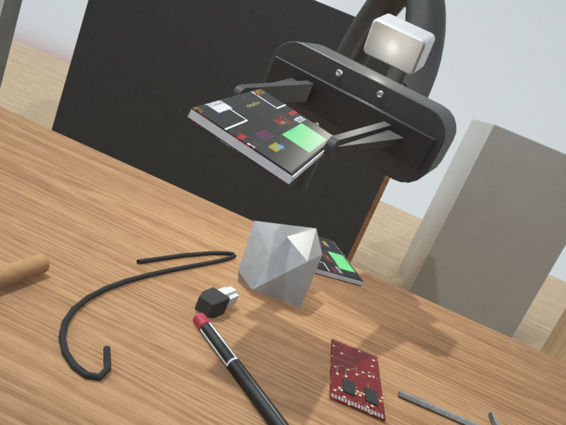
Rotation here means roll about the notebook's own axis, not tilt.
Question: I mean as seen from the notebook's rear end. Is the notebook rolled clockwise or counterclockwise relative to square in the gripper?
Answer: Counterclockwise
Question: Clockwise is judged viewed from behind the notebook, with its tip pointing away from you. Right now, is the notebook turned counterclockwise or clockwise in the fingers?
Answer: Counterclockwise
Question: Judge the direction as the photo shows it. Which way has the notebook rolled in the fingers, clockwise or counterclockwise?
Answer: Clockwise
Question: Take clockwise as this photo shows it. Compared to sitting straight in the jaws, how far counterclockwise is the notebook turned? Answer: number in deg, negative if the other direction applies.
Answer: -6.7
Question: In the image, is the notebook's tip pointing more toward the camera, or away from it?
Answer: Toward
